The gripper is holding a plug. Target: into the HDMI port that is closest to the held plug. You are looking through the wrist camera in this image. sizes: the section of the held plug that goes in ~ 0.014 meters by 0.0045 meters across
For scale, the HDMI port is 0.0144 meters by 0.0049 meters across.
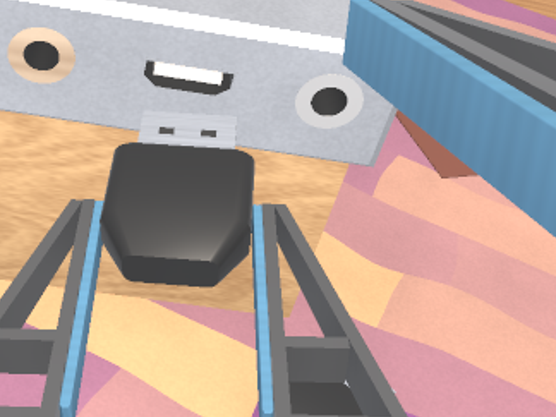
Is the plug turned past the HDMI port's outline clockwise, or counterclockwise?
counterclockwise
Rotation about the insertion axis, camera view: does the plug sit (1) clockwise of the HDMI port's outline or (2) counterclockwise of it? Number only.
2
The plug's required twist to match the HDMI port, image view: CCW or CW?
CW
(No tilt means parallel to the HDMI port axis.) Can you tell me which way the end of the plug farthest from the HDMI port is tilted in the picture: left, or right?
Left
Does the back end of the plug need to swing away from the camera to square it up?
No
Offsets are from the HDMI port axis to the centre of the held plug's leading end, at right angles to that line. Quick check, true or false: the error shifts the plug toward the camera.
True
